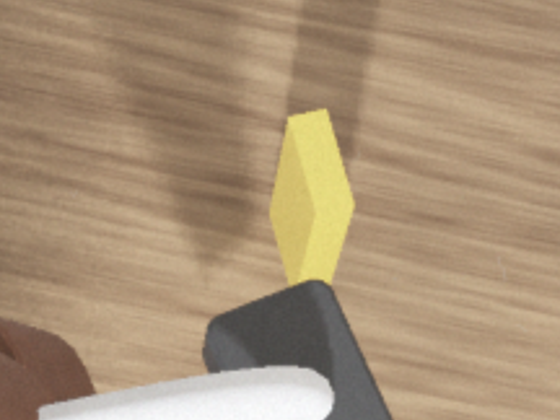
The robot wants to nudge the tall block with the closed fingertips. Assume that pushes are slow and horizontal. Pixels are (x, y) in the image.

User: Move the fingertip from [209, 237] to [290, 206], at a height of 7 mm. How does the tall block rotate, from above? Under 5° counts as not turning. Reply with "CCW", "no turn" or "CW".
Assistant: CW
